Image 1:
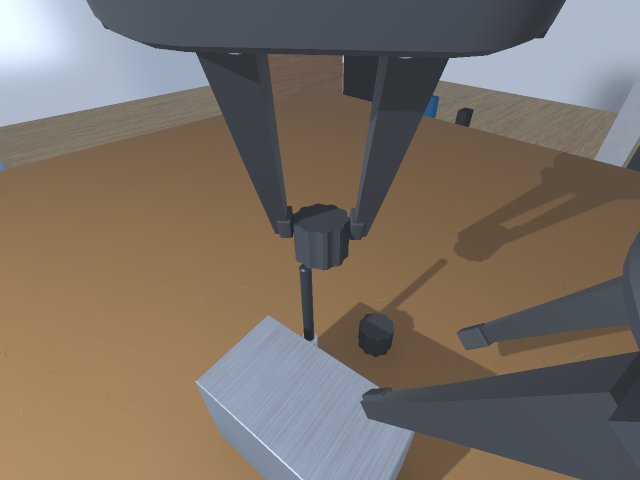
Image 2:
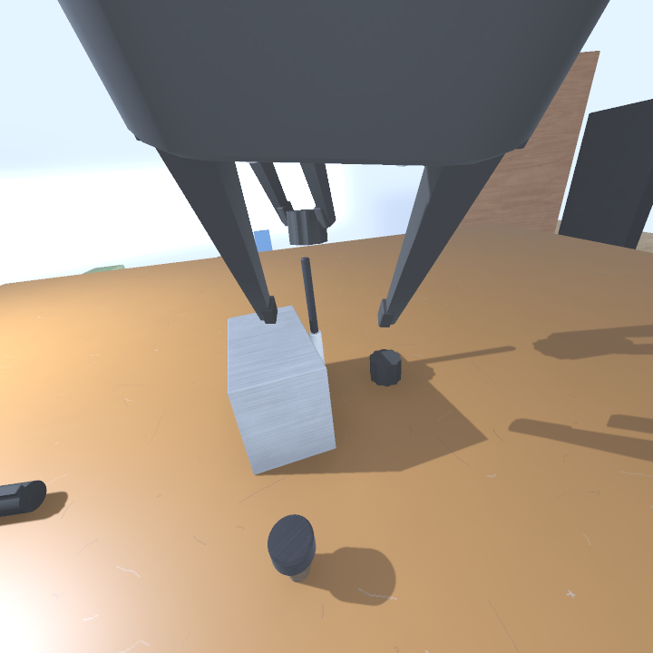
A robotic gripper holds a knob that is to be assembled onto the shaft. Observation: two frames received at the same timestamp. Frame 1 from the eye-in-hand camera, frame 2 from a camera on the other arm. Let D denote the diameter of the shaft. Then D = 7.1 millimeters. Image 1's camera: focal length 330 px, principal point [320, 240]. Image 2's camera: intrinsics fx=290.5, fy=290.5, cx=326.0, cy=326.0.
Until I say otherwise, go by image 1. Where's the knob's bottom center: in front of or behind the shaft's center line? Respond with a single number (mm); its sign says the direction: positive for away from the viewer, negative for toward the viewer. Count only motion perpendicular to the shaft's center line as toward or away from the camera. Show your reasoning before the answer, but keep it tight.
Image 1: bottom at [321, 253], shaft at [305, 266]
Image 2: bottom at [308, 242], shaft at [304, 257]
Let g be the gap along the axis, d the offset away from image 1's camera, and s the offset to the right in image 1
s ≈ 9.0 mm
In image 1 it looks 6.5 mm out along the axis: 0.74 g + 0.68 d - 0.02 s = 6.5
In image 2 it looks 10.8 mm out along the axis: 0.97 g + 0.18 d - 0.15 s = 10.8
Solving: g = 13.4 mm, d = -4.8 mm
Answer: -4.8
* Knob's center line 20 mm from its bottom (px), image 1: [320, 220]
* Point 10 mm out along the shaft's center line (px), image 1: [304, 252]
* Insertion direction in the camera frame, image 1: [0.01, 0.79, 0.62]
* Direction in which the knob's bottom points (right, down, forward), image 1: [0.01, 0.82, 0.57]
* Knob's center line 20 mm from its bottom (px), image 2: [306, 213]
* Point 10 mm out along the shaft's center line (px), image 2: [303, 244]
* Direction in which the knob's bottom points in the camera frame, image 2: [0.06, 0.91, 0.41]
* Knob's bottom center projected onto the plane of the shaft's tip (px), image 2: [310, 260]
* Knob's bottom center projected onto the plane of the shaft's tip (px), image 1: [321, 271]
